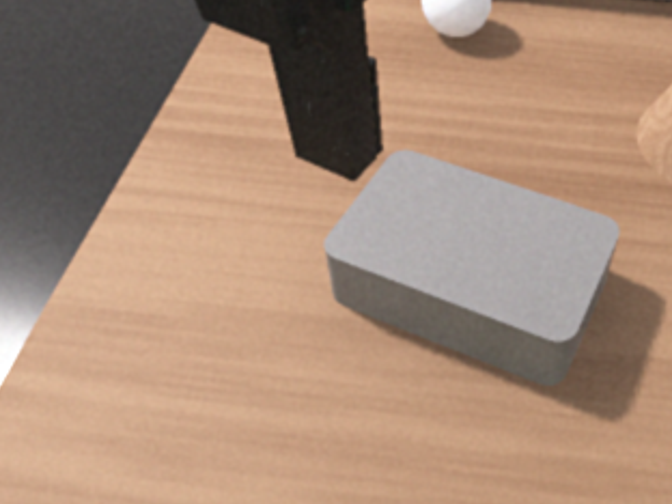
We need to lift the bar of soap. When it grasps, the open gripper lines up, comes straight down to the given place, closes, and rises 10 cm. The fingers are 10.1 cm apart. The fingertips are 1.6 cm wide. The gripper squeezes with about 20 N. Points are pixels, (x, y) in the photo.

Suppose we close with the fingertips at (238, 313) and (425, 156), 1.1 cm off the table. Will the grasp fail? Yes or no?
Yes
